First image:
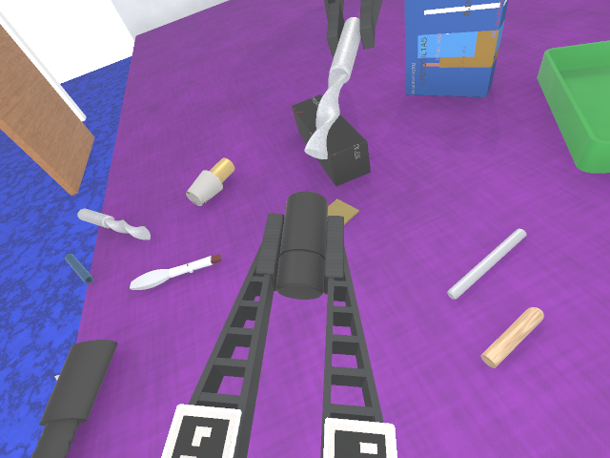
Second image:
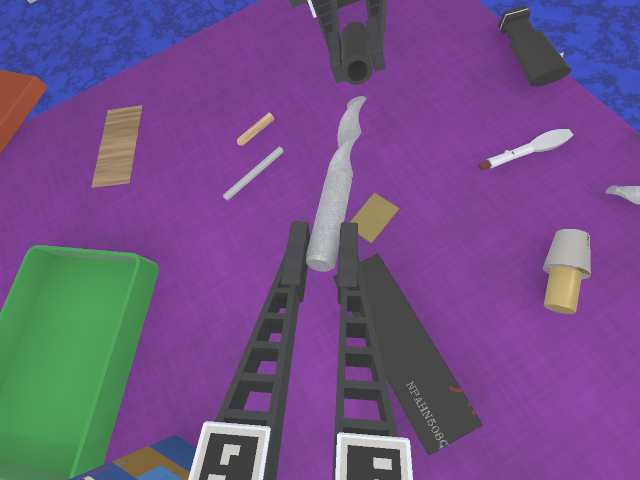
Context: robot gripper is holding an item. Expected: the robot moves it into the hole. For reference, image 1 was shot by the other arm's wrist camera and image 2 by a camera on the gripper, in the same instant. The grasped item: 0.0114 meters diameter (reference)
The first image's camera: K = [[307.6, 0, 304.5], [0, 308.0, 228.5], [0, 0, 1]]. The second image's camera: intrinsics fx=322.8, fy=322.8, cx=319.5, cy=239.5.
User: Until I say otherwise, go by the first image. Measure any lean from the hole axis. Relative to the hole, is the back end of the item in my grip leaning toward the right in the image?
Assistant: Yes
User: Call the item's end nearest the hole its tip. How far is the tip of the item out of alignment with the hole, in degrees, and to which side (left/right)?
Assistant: 10 degrees, left
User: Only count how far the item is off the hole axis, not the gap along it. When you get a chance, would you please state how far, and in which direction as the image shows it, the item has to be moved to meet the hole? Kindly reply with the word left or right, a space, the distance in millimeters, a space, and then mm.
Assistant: left 2 mm
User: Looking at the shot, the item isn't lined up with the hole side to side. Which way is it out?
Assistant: Right
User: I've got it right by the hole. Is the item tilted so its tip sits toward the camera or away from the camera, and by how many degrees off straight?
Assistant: Tip away from the camera, 4°
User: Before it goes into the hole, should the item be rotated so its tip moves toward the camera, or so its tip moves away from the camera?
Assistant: It should be rotated so its tip moves toward the camera.
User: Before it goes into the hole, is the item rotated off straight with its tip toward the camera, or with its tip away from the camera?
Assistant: It's rotated with its tip away from the camera.
